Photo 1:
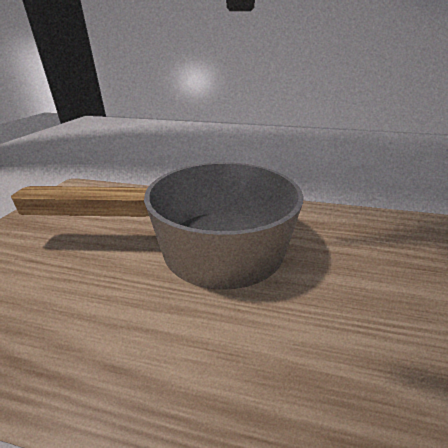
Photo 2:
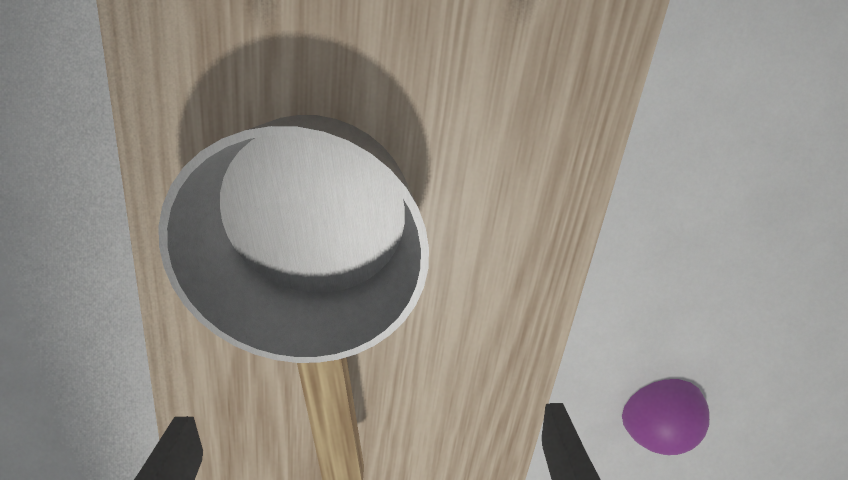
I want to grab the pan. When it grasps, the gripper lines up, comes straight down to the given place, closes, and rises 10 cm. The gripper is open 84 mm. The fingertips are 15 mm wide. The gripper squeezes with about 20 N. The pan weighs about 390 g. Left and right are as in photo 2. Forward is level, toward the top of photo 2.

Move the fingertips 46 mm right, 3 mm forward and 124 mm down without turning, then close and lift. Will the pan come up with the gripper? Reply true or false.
true
